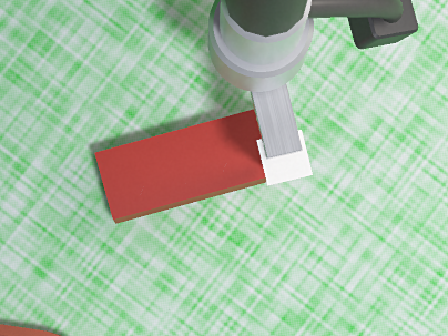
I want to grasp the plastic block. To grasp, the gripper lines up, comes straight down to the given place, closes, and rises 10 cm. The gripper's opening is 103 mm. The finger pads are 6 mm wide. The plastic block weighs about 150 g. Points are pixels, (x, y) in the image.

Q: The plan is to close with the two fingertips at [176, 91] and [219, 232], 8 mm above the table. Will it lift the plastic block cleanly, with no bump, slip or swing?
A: Yes
